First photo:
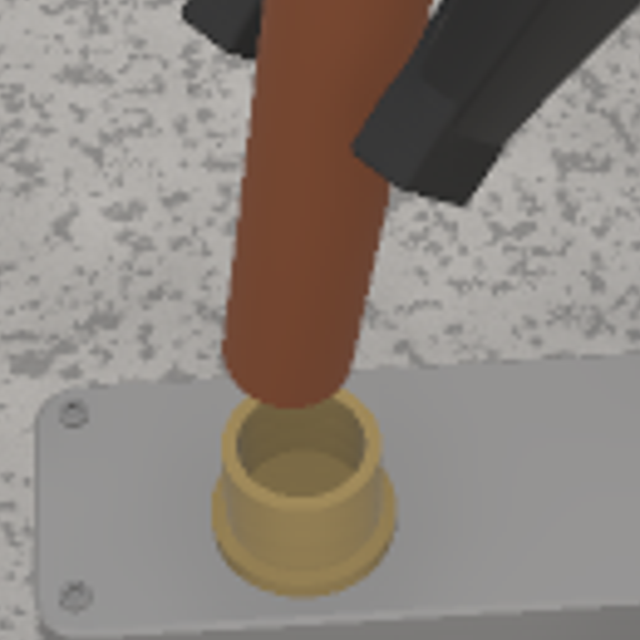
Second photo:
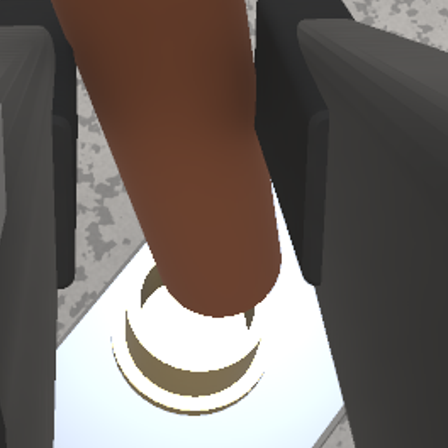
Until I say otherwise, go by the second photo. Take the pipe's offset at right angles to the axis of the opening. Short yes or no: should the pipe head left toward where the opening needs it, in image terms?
Yes

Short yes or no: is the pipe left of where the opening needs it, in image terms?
No

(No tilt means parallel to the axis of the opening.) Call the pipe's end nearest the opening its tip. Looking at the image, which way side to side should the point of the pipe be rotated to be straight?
Left

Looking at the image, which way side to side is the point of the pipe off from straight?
Right

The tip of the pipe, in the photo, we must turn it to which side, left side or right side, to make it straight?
left

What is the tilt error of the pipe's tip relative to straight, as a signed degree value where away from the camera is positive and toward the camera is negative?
+2°

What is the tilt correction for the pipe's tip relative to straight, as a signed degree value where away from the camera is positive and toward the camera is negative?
-2°

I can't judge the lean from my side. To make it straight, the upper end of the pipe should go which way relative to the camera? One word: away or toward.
away
